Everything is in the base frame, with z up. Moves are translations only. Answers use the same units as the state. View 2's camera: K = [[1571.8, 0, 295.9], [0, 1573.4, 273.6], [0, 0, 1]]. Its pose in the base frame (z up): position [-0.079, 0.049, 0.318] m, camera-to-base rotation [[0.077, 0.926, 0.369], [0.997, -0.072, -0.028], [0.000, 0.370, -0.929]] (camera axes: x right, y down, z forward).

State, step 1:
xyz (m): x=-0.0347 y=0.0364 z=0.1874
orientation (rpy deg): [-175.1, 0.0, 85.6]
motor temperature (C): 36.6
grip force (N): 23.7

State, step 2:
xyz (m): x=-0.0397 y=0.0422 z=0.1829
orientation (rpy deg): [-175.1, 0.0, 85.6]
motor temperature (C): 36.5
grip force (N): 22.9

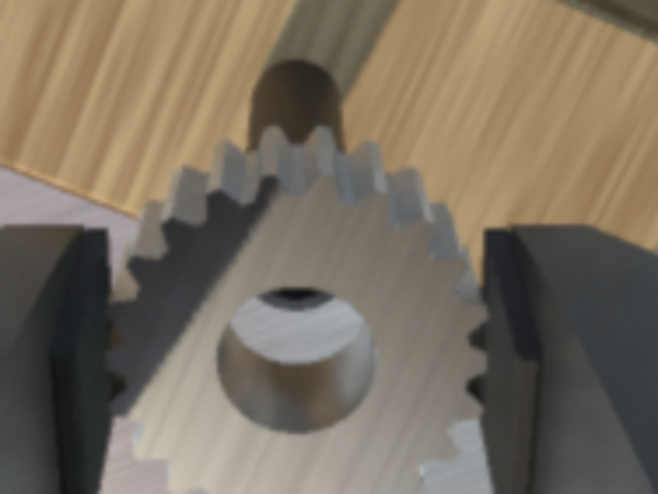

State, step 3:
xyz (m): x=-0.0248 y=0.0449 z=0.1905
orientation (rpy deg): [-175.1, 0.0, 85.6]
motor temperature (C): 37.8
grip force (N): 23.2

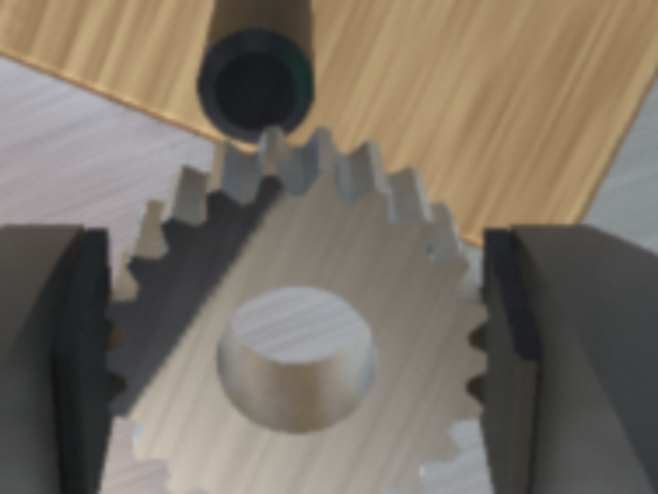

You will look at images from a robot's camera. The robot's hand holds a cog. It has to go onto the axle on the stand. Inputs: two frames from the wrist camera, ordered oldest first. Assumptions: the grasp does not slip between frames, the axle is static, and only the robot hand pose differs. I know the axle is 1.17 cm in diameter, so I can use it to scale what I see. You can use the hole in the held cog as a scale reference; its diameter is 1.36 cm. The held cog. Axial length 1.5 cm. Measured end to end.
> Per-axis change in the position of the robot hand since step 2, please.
x=0.0149 y=0.0027 z=0.0076

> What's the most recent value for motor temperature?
37.8 C

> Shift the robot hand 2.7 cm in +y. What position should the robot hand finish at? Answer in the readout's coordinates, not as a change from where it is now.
x=-0.0248 y=0.0719 z=0.1905
